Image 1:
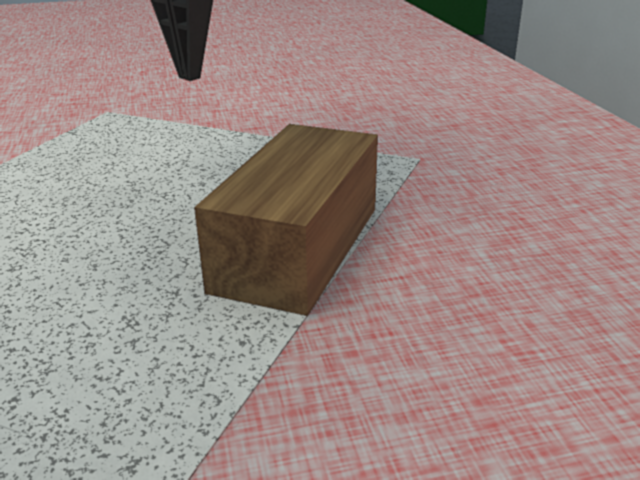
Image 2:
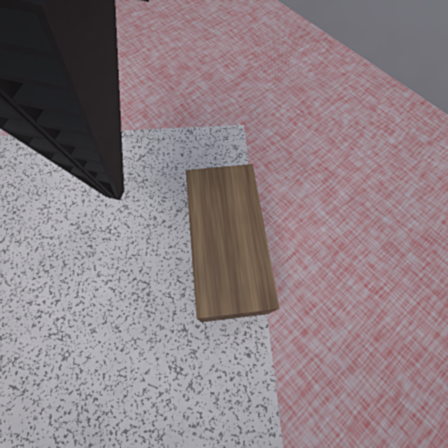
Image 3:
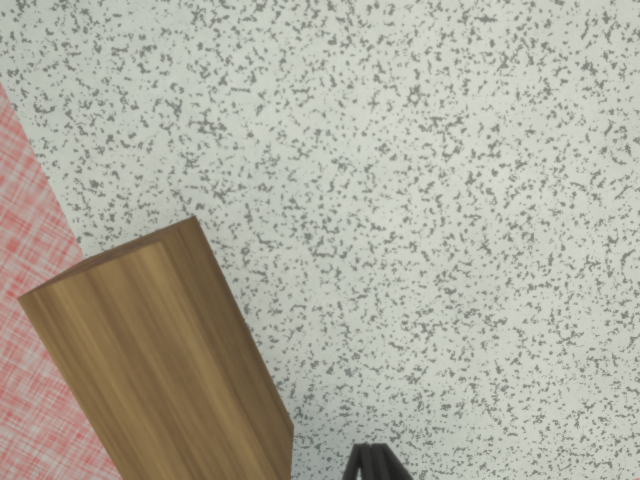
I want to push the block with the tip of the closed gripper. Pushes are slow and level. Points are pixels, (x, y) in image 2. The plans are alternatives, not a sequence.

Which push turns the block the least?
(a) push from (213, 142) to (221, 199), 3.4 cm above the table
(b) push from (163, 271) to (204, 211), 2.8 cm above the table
(a)
